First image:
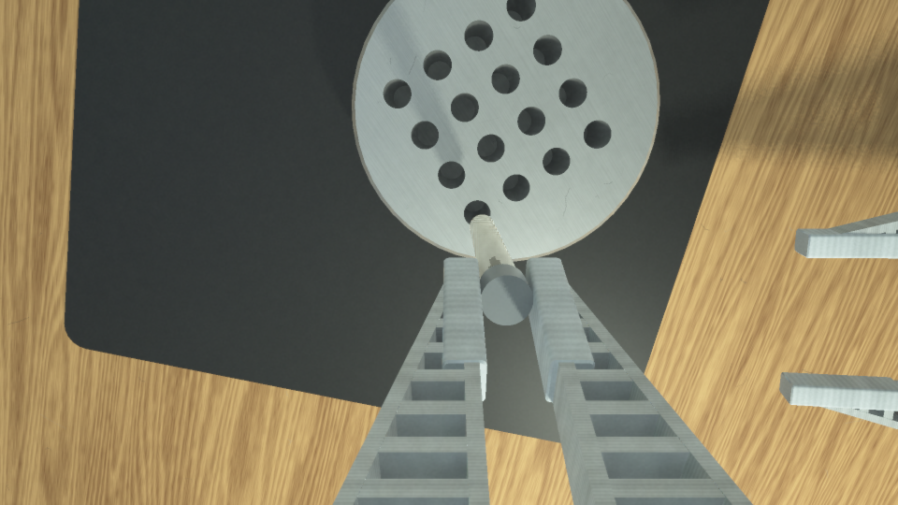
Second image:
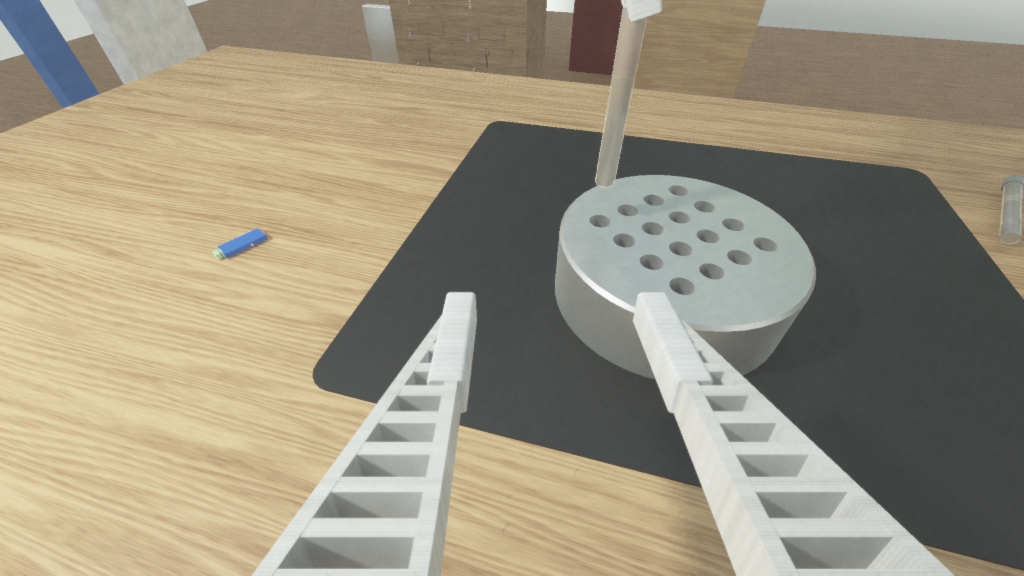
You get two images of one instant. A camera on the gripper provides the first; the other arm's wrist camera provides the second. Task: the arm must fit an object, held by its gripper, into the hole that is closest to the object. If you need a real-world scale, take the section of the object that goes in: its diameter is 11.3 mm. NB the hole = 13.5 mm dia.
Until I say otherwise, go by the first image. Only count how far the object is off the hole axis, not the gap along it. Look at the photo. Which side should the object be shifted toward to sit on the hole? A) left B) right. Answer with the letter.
A
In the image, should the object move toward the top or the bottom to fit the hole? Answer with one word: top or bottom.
top
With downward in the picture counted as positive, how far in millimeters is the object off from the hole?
+1 mm
